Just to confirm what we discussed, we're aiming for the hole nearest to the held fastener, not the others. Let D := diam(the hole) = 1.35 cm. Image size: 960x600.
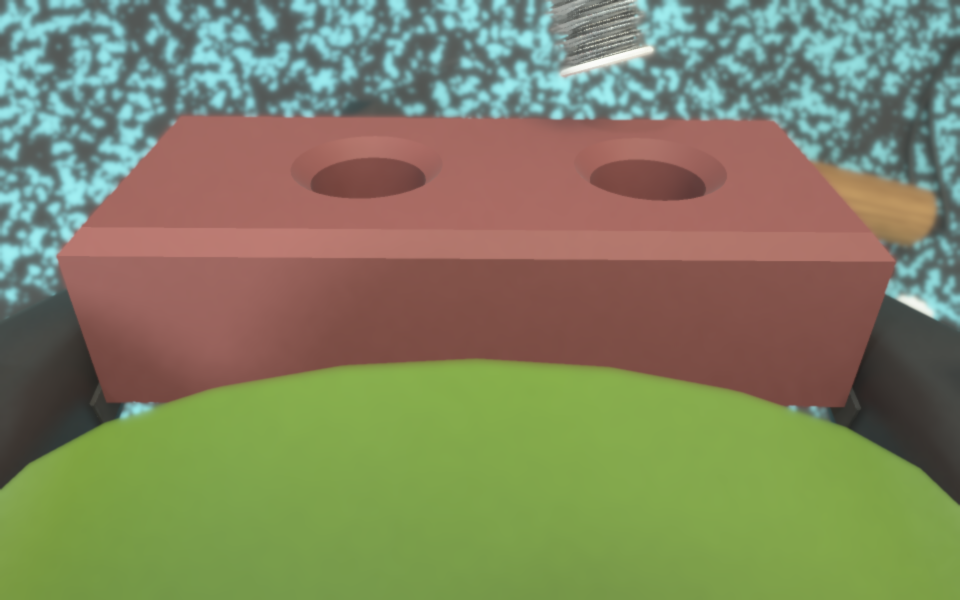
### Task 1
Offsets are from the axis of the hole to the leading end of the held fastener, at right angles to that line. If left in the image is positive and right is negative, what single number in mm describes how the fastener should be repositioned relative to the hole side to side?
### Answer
-6.3 mm
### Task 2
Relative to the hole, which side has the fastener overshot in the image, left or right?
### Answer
Left
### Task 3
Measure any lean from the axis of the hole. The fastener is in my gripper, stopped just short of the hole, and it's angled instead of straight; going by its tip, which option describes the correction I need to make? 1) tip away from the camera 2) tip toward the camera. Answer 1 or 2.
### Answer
1
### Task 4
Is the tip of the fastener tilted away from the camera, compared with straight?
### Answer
No
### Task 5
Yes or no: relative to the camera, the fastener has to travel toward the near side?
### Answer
Yes
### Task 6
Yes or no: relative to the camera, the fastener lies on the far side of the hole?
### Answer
Yes
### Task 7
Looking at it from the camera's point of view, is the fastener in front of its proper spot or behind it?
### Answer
behind
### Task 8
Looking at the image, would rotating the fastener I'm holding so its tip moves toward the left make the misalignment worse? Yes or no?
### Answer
No
